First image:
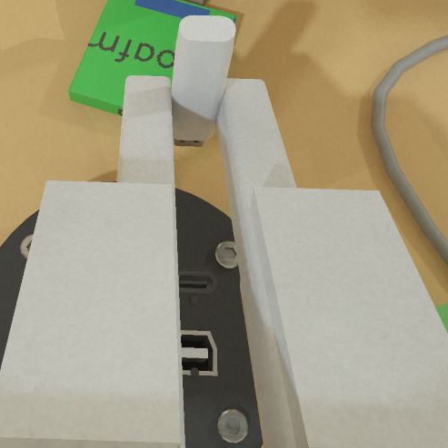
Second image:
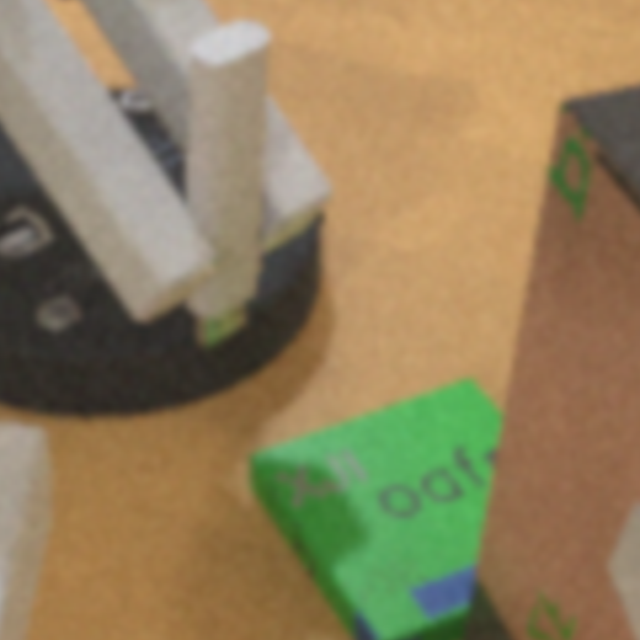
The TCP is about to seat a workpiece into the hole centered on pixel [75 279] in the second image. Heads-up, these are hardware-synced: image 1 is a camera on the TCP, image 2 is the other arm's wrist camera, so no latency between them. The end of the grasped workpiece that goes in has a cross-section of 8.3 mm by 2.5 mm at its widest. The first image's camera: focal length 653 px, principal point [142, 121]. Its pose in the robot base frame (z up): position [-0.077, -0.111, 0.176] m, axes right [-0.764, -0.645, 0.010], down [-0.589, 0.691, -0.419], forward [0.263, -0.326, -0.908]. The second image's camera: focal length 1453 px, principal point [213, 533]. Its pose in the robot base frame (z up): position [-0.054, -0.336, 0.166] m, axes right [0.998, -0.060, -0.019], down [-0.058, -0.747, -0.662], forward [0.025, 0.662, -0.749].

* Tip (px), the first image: [188, 142]
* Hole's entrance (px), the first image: [194, 281]
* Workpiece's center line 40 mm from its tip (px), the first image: [203, 53]
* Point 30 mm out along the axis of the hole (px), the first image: [206, 253]
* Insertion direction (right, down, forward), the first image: [-0.01, 0.42, 0.91]
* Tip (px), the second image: [220, 331]
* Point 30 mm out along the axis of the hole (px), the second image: [57, 119]
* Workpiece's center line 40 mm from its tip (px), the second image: [228, 101]
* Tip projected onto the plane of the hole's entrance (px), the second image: [221, 373]
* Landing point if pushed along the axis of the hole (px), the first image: [186, 155]
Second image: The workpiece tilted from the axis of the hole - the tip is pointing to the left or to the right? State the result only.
Left
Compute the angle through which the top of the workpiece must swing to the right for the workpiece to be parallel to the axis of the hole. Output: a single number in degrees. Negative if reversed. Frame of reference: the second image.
-2
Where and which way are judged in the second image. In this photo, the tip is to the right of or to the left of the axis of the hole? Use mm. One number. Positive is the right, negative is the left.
22.0
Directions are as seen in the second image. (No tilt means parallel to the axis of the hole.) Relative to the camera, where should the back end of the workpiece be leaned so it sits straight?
Away from the camera
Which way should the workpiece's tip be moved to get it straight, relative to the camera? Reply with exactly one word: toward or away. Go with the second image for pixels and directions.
toward
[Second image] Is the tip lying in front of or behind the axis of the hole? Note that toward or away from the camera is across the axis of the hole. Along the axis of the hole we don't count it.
In front
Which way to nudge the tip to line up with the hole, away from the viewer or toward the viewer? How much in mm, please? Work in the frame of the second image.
Away, 25.3 mm
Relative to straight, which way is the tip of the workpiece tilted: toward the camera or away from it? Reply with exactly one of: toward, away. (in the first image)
toward
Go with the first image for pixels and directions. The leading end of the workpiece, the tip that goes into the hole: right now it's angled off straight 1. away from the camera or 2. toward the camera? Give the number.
2
